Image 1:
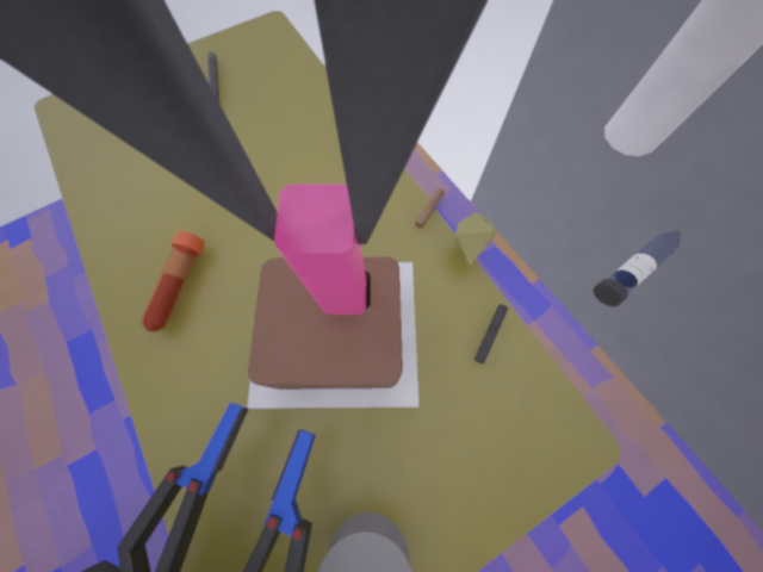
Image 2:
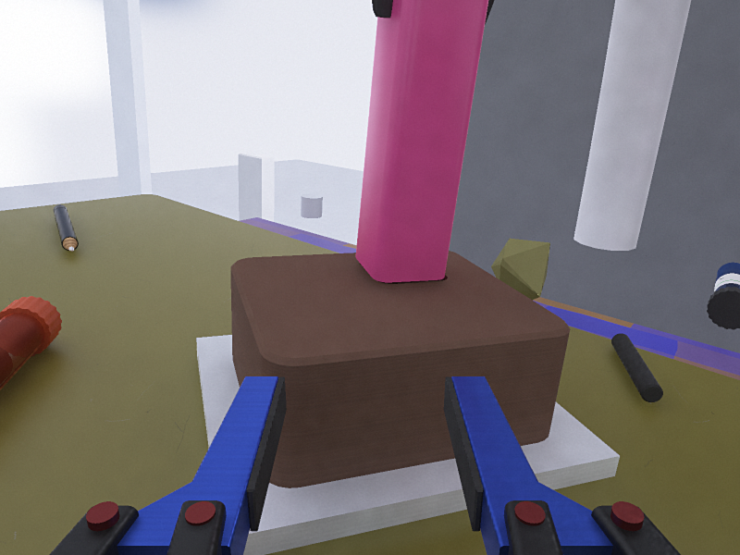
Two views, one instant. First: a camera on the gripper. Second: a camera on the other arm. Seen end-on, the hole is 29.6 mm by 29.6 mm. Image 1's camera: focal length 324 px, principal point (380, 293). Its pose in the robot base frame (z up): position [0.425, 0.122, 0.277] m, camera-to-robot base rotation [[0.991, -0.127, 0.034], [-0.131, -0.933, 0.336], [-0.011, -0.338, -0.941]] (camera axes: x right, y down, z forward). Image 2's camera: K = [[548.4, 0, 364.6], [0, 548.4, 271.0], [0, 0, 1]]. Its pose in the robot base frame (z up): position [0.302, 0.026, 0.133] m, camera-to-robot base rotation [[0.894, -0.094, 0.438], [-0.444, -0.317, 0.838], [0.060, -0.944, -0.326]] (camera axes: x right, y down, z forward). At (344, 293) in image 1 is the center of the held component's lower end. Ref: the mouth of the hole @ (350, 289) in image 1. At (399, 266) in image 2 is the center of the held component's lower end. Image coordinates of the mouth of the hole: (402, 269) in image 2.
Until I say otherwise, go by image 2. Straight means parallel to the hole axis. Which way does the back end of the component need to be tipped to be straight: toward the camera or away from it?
The back end needs to be tipped away from the camera.
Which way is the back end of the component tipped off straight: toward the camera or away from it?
The back end is tipped toward the camera.
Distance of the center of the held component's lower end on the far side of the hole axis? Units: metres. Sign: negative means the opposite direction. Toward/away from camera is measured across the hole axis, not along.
-0.0051
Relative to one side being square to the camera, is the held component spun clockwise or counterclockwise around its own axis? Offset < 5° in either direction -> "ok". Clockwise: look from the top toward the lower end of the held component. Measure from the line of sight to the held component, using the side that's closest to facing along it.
Counterclockwise
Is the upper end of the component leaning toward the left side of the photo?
No
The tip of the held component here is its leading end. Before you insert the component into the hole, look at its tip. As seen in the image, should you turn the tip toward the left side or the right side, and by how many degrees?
The right side, 2 degrees
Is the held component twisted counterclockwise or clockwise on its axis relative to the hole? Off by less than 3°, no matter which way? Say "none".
none
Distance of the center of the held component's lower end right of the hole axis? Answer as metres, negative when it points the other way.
-0.0015
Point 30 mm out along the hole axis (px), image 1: (345, 272)
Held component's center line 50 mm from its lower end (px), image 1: (334, 268)
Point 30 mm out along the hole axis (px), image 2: (408, 196)
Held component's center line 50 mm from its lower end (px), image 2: (415, 136)
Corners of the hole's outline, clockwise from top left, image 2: (356, 260), (420, 256), (452, 280), (381, 284)
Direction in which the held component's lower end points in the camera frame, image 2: [-0.09, 0.92, 0.38]
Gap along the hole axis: 0.0030 m
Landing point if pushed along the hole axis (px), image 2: (398, 273)
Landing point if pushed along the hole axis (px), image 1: (344, 295)
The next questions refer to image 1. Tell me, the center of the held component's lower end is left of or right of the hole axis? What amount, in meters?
Left, 0.0045 m
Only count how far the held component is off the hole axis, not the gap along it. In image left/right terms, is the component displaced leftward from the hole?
Yes
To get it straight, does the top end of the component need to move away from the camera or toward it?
Away
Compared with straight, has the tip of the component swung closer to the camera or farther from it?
farther
